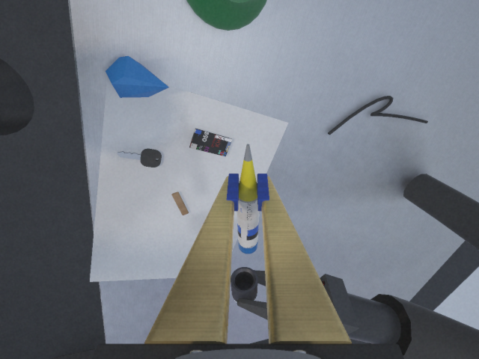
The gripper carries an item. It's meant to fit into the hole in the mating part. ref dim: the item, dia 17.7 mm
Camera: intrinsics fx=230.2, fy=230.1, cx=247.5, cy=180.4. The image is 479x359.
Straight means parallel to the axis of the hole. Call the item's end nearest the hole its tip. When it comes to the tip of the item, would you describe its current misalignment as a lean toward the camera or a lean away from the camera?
Away

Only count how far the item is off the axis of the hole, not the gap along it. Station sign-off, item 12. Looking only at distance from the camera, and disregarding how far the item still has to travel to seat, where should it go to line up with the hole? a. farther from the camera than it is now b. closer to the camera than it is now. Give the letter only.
b

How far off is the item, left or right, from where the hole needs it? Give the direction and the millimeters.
4 mm right
